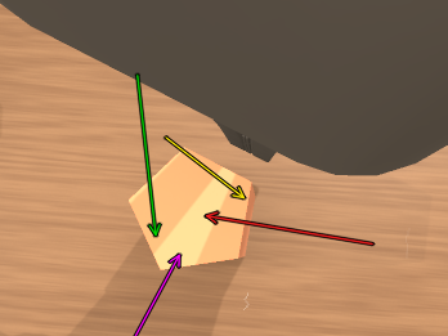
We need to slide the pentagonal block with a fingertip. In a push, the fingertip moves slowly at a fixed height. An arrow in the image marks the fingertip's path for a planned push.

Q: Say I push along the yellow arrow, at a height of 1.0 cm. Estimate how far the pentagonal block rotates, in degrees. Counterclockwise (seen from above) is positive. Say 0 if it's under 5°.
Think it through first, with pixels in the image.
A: The push goes from (166, 137) to (243, 197).
In the image, it goes mostly right.
The center of mass is at (202, 215). Projected to the push's height, it's at (206, 217).
The push's line passes above the center of mass.
Pushing right, above the center of mass, turns it clockwise.
Answer: -61
